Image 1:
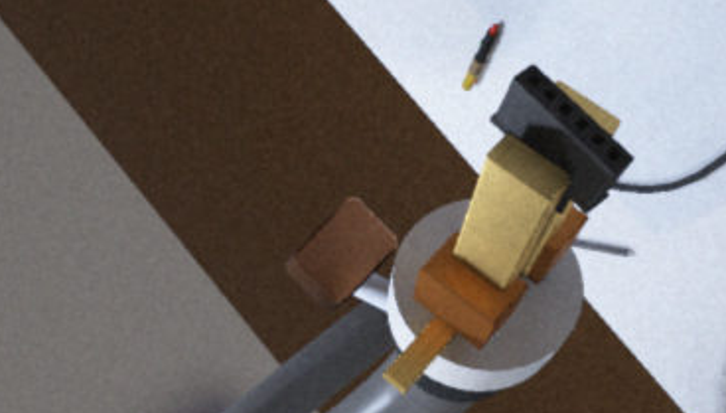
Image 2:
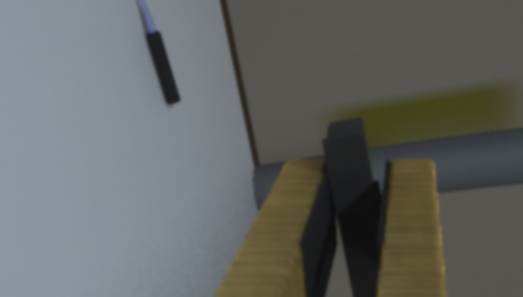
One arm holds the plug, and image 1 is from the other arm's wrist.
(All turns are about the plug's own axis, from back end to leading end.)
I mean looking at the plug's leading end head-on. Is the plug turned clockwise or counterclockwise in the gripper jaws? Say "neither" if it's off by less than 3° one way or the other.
clockwise
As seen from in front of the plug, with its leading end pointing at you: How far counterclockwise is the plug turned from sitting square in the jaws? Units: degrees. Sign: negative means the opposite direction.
-8
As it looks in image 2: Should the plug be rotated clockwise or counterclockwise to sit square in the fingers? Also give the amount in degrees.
clockwise, 8°
